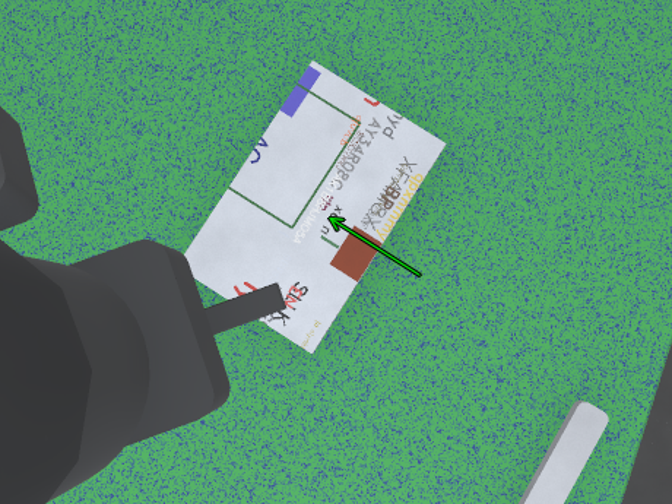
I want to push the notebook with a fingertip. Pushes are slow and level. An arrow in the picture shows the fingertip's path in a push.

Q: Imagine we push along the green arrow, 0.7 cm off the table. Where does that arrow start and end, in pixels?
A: From (419, 274) to (330, 218)

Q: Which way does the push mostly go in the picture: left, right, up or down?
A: left

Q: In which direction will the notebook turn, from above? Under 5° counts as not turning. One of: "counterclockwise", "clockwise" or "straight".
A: straight
